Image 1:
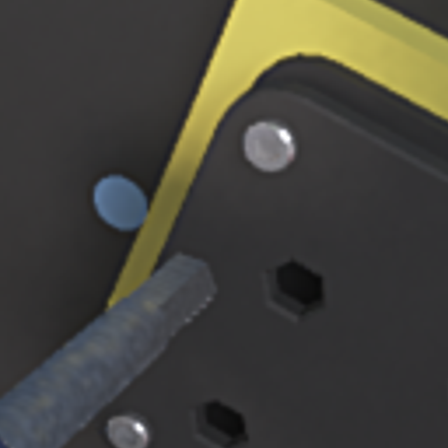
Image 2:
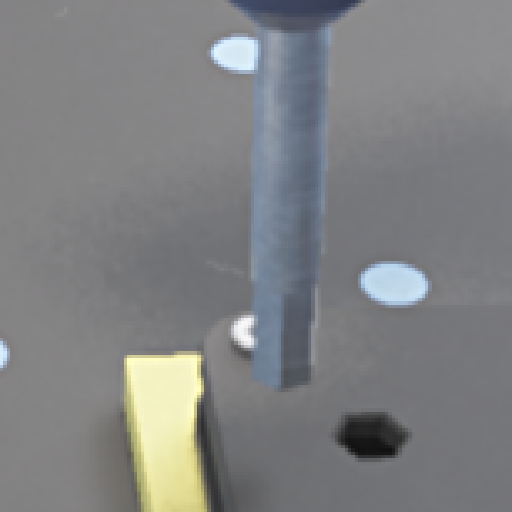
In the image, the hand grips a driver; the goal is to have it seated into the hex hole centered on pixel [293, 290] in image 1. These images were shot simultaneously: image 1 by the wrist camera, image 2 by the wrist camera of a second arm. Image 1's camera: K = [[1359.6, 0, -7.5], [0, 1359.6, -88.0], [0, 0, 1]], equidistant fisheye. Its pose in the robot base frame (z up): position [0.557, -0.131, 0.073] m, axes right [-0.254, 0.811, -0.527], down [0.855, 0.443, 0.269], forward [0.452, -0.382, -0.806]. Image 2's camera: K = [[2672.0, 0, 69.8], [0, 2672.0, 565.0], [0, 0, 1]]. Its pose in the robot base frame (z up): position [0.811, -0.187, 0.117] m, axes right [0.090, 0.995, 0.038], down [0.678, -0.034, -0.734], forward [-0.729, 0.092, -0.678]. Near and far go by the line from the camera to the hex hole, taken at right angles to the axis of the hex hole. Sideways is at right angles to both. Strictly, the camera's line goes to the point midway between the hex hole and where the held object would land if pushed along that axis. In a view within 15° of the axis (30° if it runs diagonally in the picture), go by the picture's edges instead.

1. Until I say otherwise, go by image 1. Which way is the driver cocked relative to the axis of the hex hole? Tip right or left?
Right
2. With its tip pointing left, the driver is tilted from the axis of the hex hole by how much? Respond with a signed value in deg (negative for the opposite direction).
-4
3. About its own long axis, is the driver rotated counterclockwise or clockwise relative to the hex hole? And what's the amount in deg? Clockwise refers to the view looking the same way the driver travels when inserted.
Counterclockwise, 16°
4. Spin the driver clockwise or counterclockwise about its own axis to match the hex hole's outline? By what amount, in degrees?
Clockwise, 16°
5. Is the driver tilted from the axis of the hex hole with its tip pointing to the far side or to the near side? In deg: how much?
Far side, 3°
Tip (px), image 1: (190, 280)
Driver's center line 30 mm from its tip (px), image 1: (12, 438)
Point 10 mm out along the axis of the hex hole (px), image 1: (254, 346)
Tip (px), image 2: (282, 374)
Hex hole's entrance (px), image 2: (370, 435)
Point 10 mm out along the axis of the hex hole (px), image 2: (384, 345)
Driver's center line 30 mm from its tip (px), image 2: (292, 59)
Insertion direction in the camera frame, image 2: [-0.04, 0.73, 0.68]
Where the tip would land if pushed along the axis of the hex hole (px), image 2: (275, 436)
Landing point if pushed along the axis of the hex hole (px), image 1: (220, 245)
